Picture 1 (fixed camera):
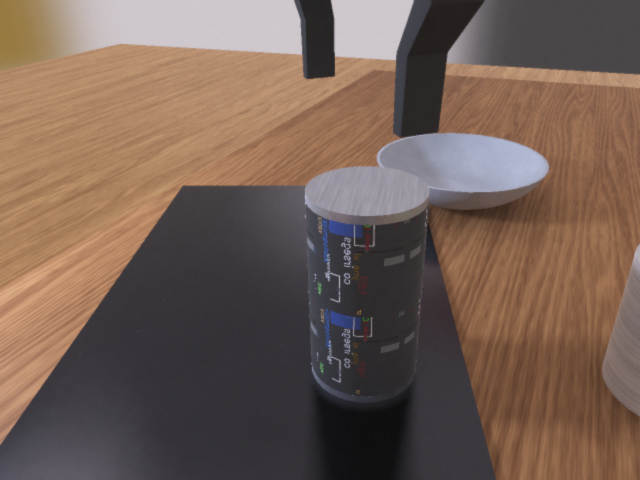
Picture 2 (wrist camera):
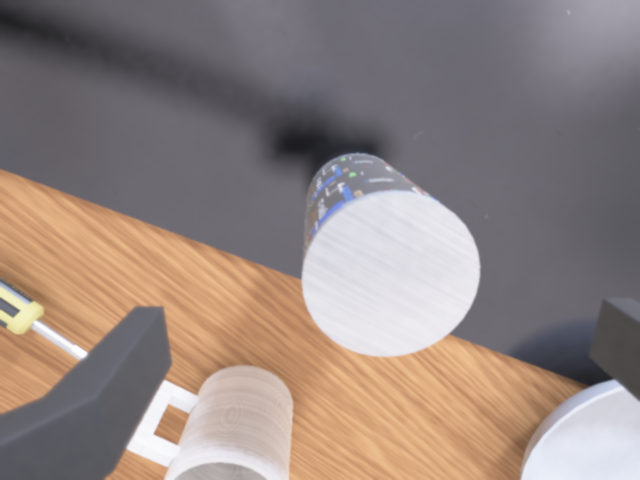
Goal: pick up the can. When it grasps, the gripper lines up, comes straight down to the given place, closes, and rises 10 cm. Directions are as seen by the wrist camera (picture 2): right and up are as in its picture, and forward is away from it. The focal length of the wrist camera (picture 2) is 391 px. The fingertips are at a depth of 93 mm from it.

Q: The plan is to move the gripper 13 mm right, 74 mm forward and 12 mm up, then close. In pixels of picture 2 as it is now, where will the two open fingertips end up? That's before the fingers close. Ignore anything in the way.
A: (265, 266) and (503, 262)

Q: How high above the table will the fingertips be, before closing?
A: 100 mm

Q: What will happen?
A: It's held firmly, and lifts cleanly.
